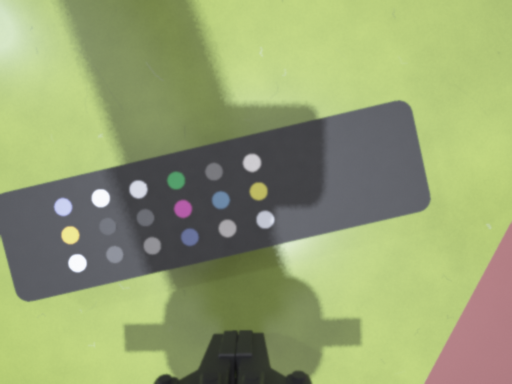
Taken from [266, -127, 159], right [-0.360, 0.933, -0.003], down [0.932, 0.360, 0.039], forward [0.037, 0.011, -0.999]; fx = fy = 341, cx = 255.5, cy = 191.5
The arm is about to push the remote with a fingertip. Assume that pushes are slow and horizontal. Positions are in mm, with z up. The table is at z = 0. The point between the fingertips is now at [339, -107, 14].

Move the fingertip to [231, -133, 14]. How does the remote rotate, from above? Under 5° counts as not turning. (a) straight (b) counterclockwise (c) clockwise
b

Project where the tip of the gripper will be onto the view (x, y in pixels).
[272, 97]

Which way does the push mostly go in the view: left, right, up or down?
up
